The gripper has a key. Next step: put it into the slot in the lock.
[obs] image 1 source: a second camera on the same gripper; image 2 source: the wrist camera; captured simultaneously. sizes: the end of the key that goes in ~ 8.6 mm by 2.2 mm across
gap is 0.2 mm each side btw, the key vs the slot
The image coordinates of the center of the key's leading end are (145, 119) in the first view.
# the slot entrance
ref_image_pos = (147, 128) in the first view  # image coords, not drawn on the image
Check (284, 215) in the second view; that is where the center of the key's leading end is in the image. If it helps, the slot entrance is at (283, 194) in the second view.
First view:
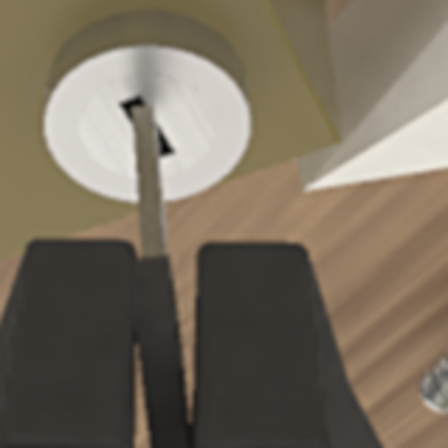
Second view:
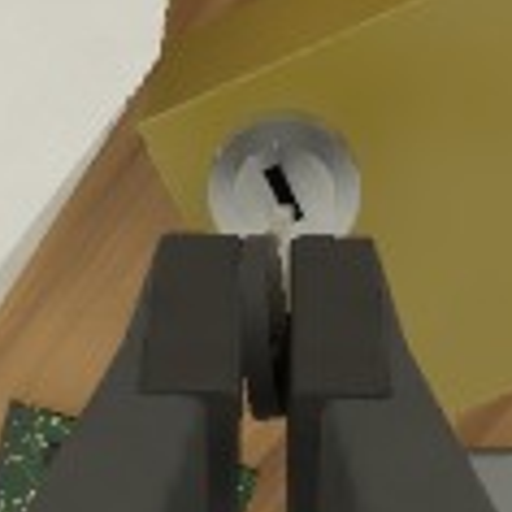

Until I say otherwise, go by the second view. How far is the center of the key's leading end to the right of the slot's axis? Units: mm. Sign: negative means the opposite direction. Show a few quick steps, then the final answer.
Leading end at (284, 215), slot at (283, 194)
Gap along the axis ≈ 1.7 mm
Pushed straight in, it lands at (285, 211)
Its miss has a component of 1.7 px right
Scale that way ≈ 6.97 px/mm
Offset = 1.7 / 6.97 = 0.2 mm
=> 0.2
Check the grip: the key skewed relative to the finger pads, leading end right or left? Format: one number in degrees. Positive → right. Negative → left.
4
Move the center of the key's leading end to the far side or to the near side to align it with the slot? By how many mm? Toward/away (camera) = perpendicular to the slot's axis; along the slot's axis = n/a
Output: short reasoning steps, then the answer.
The second view: leading end at (284, 215), slot at (283, 194)
The first view: leading end at (145, 119), slot at (147, 128)
Let g be the gap along the axis, d the offset away from the second view's camera, and s the offset to the right in the second view
s ≈ 0.3 mm
In the second view it looks 3.0 mm out along the axis: 0.35 g + 0.94 d = 3.0
In the first view it looks -0.9 mm out along the axis: 0.66 g - 0.75 d - 0.01 s = -0.9
Solving: g = 1.6 mm, d = 2.6 mm
=> near side, 2.6 mm
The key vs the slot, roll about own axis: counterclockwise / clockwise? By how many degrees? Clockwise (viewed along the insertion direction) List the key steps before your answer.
Across its leading end, its midline runs from (277, 216) to (292, 215)
Matched to the slot, that would run from (277, 218) to (291, 212)
So it's rolled about 19° clockwise
=> clockwise, 19 degrees
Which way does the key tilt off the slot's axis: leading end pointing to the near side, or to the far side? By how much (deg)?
0 degrees
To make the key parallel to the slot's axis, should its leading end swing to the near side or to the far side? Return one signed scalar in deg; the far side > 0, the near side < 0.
0
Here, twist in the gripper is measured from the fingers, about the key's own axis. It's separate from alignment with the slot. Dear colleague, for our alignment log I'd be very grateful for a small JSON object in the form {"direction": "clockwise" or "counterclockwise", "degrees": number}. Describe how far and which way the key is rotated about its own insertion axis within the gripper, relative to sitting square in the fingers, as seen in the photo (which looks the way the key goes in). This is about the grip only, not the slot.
{"direction": "counterclockwise", "degrees": 6}
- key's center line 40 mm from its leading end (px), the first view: (168, 416)
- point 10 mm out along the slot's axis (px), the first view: (147, 192)
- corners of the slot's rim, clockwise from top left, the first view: (117, 102), (140, 94), (176, 152), (154, 160)
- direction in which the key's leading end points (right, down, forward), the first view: [-0.05, -0.72, 0.69]
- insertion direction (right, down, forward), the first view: [0.00, -0.73, 0.69]
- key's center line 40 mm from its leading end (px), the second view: (262, 344)
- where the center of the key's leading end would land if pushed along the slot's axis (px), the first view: (145, 109)
